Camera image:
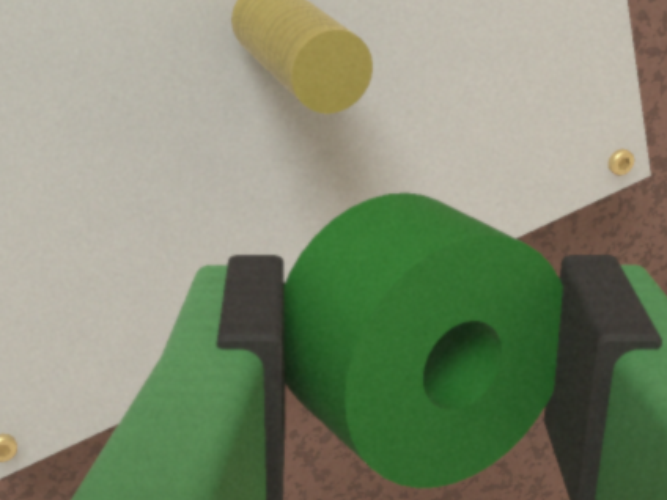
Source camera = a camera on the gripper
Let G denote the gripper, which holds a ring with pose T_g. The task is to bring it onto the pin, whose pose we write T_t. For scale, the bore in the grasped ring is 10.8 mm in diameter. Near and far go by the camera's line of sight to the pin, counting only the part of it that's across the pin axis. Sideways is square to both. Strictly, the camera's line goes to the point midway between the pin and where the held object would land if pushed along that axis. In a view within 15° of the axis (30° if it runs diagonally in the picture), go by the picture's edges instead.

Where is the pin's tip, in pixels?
[332, 72]
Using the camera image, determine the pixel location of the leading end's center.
[382, 309]
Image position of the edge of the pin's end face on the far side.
[358, 100]
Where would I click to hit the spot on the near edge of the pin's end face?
[306, 42]
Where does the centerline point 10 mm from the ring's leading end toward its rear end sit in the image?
[427, 341]
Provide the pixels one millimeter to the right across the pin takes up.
8.5
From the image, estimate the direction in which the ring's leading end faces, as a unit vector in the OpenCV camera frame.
[-0.48, -0.31, 0.82]
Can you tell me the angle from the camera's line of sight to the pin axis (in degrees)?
28
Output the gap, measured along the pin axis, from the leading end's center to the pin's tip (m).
0.0089
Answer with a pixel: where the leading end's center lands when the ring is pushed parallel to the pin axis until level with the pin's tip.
[355, 277]
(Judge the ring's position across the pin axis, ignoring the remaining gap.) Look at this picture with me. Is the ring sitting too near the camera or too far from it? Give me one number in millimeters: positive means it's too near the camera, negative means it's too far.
-23.9 mm
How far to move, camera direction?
23.9 mm toward the camera.
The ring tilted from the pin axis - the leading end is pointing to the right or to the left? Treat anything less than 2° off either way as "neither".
left
